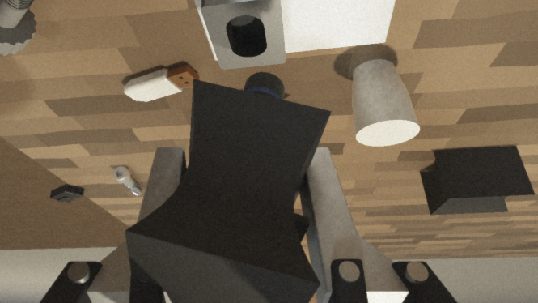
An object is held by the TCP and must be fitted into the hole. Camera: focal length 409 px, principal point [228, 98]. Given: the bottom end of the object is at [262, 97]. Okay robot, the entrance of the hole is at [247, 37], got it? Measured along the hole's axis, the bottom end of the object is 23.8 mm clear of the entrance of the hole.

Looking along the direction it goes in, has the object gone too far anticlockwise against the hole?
No
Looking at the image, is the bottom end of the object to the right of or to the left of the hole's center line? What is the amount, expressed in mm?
right, 4.8 mm
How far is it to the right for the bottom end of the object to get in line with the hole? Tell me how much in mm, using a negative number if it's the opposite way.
-4.8
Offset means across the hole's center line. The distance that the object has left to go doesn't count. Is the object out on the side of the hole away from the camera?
Yes
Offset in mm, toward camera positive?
-4.1 mm
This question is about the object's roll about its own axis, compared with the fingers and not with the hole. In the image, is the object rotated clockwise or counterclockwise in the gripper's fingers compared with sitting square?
clockwise
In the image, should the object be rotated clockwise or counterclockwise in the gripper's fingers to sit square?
counterclockwise
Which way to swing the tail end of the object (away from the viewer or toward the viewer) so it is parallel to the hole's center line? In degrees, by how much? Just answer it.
away, 17.4°
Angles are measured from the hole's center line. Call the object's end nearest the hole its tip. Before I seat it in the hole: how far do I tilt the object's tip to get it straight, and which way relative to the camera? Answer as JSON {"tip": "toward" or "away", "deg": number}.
{"tip": "toward", "deg": 17.4}
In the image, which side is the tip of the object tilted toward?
Right
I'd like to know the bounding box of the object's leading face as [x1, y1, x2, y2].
[242, 72, 283, 120]
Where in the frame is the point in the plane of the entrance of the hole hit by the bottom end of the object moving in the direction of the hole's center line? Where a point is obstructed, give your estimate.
[259, 44]
